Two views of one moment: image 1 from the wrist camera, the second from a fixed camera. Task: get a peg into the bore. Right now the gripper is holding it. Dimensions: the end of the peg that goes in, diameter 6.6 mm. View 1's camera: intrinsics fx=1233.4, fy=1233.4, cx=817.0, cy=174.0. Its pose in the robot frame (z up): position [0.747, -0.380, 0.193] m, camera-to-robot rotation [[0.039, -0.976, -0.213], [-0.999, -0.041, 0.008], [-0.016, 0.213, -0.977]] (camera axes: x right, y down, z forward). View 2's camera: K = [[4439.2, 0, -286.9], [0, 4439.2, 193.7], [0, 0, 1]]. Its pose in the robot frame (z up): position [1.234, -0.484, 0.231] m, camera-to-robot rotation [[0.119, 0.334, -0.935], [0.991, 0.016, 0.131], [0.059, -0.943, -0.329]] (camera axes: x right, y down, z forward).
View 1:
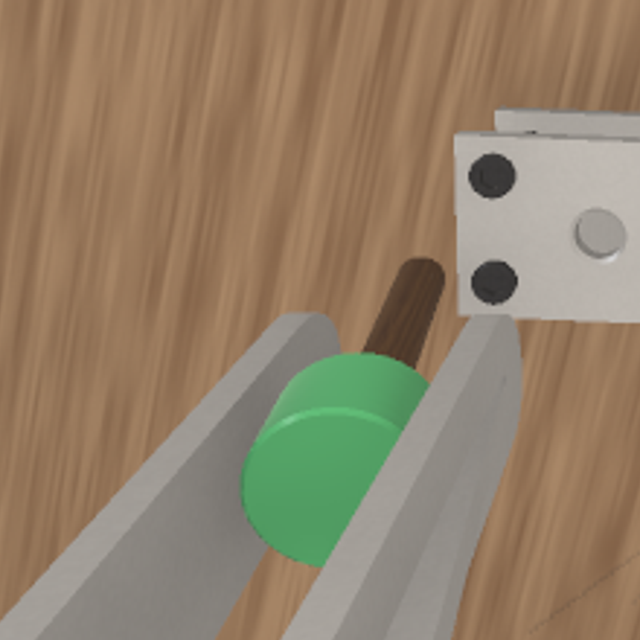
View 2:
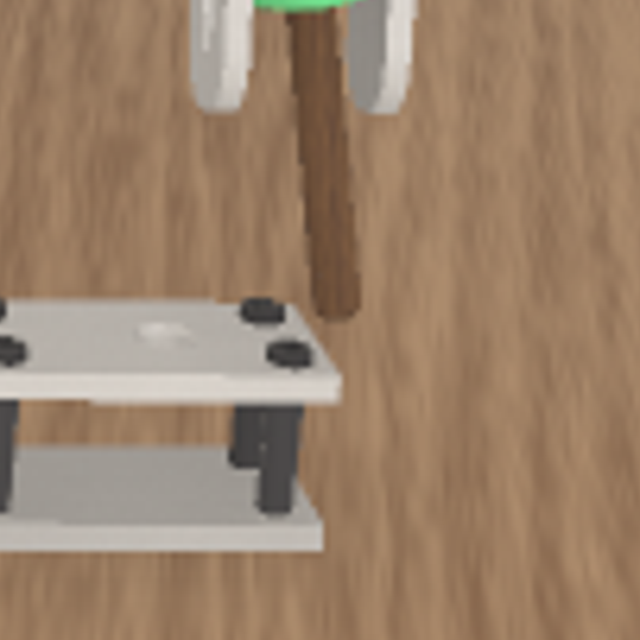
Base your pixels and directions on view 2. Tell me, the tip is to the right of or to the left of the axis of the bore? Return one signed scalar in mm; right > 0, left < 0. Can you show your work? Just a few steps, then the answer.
Tip at (338, 315), bore at (166, 336)
Gap along the axis ≈ 0.6 mm
Pushed straight in, it lands at (337, 319)
Its miss has a component of 168.6 px right
Scale that way ≈ 7.59 px/mm
Offset = 168.6 / 7.59 = 22.2 mm
So: 22.2
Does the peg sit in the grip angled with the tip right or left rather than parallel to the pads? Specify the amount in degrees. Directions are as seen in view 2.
10° right
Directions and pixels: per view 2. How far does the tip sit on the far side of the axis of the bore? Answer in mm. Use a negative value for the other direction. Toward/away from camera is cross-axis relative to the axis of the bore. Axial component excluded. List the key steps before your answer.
View 2: tip at (338, 315), bore at (166, 336)
View 1: tip at (422, 275), bore at (597, 236)
Let g be the gap along the axis, d the offset away from view 2's camera, and s the offset to the right in view 2
s ≈ 22.2 mm
In view 2 it looks 5.0 mm out along the axis: 0.94 g + 0.35 d - 0.01 s = 5.0
In view 1 it looks 18.8 mm out along the axis: 0.32 g + 0.9 d + 0.31 s = 18.8
Solving: g = 0.7 mm, d = 13.0 mm
So: 13.0
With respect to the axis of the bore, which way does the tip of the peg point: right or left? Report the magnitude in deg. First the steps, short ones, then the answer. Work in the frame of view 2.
Tip at (338, 315)
30 mm back along its center line: (318, 101)
If it were straight, that would be at (362, 103)
The difference has a component of 43.2 px left
At about 7.66 px/mm, that's 43.2 / 7.66 = 5.6 mm
Its tail end leans asin(5.6 / 30) = 11° that way, so its tip points right
So: 11° right
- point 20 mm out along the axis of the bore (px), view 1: (567, 278)
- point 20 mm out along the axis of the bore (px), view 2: (180, 192)
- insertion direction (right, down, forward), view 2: [-0.06, 0.94, 0.33]
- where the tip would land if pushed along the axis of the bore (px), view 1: (423, 274)
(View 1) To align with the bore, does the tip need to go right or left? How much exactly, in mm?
25.2 mm right
